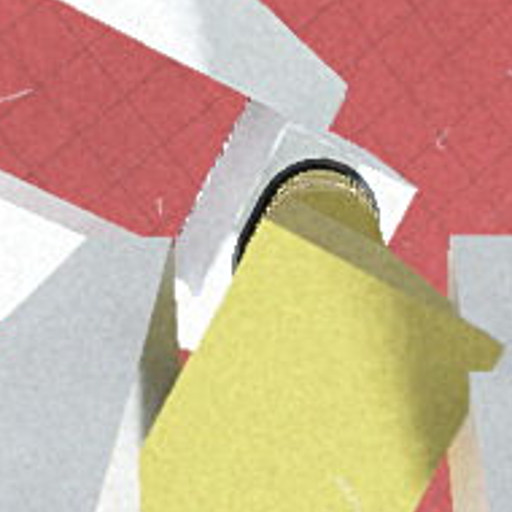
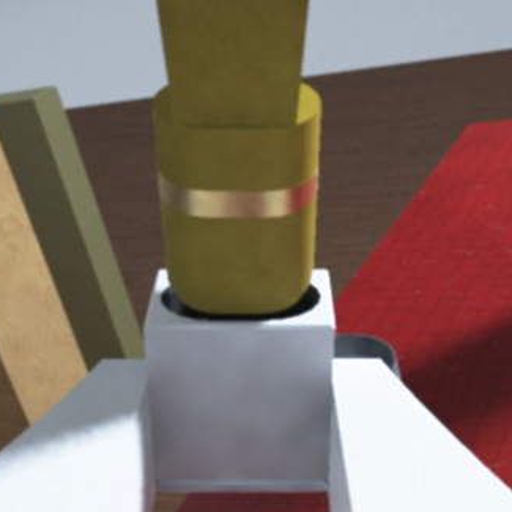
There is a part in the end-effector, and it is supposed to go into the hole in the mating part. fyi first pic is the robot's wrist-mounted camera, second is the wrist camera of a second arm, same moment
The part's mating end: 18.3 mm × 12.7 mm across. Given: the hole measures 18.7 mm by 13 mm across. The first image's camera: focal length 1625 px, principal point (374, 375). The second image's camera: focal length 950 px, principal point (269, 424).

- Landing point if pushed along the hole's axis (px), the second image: (240, 295)
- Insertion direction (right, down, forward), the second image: [0.00, 0.85, 0.53]
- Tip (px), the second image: (239, 285)
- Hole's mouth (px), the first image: (305, 243)
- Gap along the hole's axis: 0.13 cm
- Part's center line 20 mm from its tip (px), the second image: (237, 140)
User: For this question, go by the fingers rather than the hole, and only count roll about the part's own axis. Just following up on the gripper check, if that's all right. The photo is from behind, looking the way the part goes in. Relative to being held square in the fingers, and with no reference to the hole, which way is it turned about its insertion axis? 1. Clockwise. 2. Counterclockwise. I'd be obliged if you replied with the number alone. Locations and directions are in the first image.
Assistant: 1
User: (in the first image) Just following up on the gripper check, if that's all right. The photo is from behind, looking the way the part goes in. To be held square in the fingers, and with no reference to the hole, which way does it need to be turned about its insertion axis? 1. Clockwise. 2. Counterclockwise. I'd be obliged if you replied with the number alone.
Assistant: 2
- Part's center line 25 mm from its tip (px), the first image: (309, 280)
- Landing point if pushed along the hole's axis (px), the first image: (307, 243)
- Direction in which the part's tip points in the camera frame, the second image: [-0.01, 0.71, 0.70]
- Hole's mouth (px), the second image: (240, 295)
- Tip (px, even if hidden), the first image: (309, 246)
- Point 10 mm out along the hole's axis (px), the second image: (239, 220)
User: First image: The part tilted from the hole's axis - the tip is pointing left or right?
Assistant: Right
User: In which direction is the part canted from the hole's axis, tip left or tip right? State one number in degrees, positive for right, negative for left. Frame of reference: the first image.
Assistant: 11
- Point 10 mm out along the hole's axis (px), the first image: (323, 264)
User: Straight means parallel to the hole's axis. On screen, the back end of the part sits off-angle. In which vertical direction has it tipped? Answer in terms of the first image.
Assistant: Up
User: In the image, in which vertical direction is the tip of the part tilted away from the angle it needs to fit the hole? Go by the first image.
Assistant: Down
